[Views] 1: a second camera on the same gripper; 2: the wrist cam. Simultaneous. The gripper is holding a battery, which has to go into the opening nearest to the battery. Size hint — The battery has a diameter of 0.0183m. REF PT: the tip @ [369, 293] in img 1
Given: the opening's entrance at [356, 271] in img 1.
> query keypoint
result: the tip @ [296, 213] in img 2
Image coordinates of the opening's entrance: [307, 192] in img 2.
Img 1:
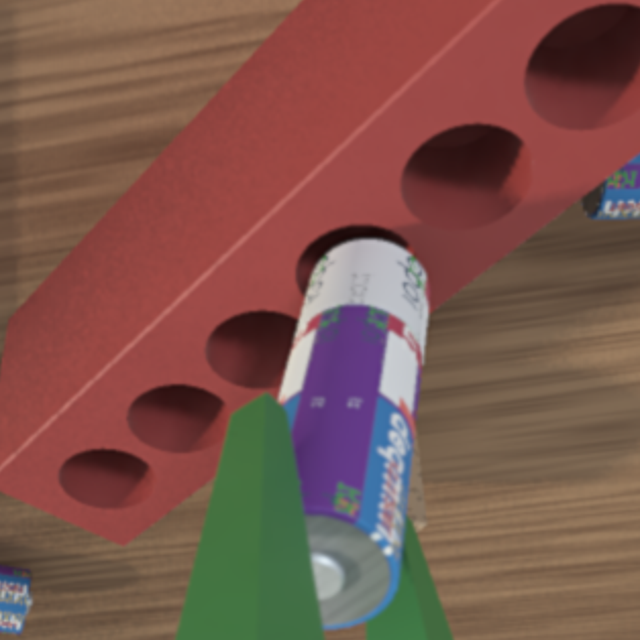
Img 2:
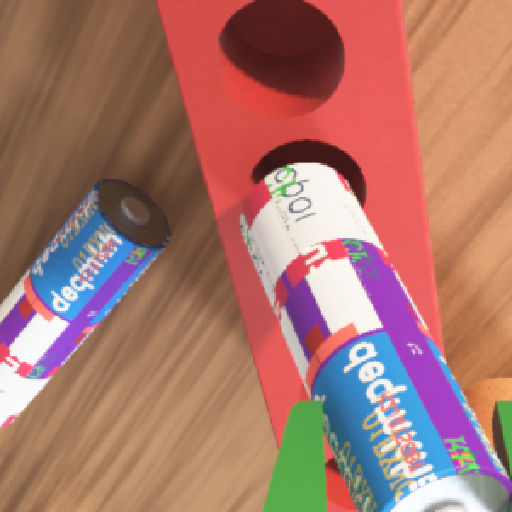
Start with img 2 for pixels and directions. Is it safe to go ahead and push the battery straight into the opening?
No. Swing the battery's rear end 17.3 deg left, pivoting on its tip. Move the battery 1.6 mm right and 1.1 mm closer to the camera. Then guide it straight in.
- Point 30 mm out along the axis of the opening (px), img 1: [368, 417]
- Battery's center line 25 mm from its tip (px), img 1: [352, 381]
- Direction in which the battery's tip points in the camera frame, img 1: [0.20, -0.62, 0.76]
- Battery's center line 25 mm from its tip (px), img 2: [344, 312]
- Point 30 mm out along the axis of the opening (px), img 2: [303, 312]
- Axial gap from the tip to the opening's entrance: 4.2 mm
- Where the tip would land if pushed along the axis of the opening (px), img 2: [297, 198]
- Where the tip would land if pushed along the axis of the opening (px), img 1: [367, 274]
